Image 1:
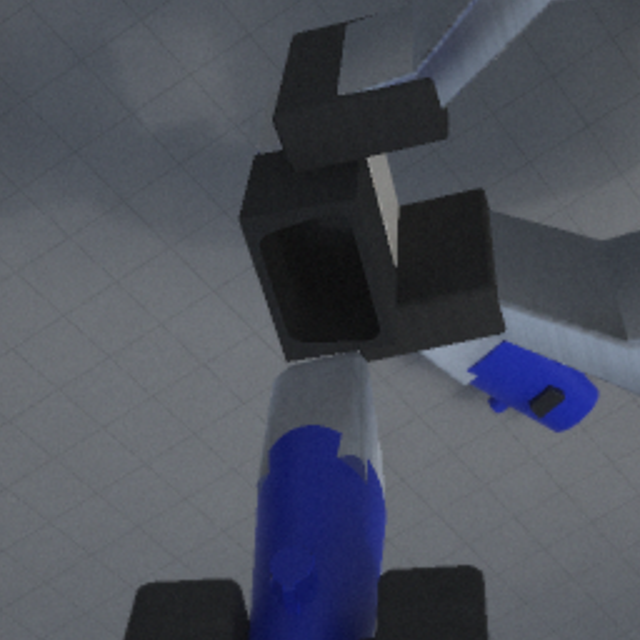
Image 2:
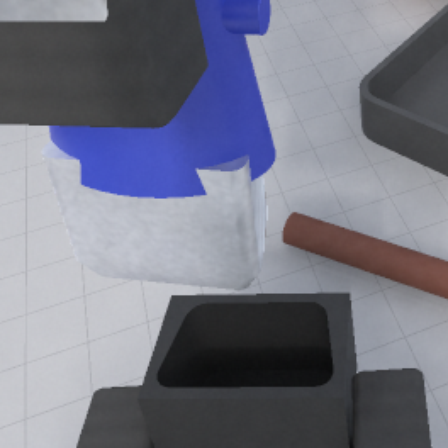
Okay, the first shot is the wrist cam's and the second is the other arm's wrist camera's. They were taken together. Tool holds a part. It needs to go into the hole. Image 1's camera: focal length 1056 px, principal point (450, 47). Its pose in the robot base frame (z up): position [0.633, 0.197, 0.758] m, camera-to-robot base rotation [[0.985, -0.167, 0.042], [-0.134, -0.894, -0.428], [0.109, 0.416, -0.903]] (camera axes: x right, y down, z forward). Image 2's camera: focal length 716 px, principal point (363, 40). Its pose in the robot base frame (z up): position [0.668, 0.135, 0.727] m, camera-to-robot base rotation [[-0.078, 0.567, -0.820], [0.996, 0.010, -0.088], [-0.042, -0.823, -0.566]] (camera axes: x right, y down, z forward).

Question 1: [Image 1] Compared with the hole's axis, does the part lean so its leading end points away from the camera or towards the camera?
Away
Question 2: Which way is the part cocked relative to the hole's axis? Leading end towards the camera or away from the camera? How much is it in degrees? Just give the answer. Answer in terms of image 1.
2.3° away
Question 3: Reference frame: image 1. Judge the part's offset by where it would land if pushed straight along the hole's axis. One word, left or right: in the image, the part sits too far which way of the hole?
right
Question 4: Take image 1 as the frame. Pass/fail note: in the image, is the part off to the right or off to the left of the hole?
Off to the right
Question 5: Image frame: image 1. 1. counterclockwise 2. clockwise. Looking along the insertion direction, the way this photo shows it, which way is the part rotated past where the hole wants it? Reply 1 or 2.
2
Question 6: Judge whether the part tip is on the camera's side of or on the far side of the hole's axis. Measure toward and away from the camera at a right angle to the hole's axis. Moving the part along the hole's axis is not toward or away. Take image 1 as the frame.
Far side
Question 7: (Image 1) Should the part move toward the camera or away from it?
toward
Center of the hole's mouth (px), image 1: (319, 284)
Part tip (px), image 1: (330, 411)
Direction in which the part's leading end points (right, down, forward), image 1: [-0.04, -0.41, 0.91]
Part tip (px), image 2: (185, 249)
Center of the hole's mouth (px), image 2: (250, 342)
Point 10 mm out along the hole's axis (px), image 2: (239, 286)
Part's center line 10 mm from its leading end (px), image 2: (170, 180)
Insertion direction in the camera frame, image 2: [0.06, 0.87, 0.49]
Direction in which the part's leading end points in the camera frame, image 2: [0.02, 0.86, 0.51]
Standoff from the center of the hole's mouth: 17.7 mm
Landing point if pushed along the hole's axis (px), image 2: (211, 354)
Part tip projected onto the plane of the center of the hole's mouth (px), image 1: (340, 309)
